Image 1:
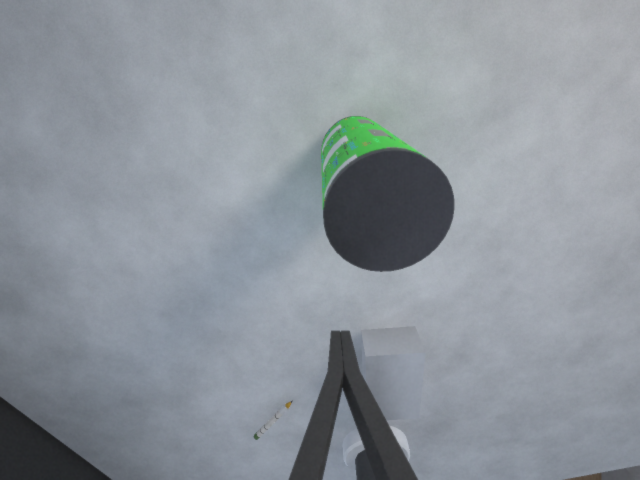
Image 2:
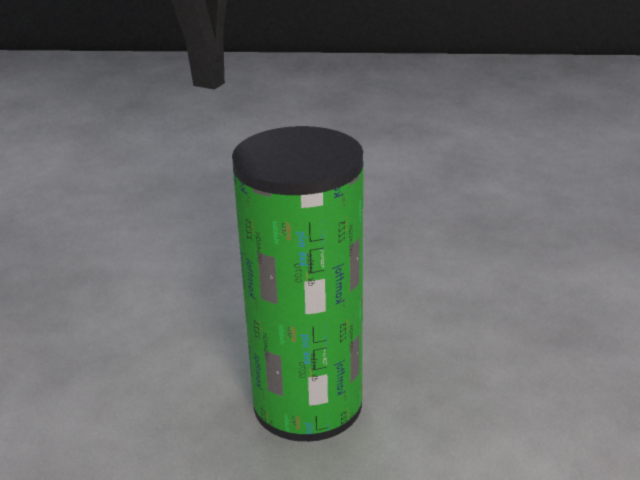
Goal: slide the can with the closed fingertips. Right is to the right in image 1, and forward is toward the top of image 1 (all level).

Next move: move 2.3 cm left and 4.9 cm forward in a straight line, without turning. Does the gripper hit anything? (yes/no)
no
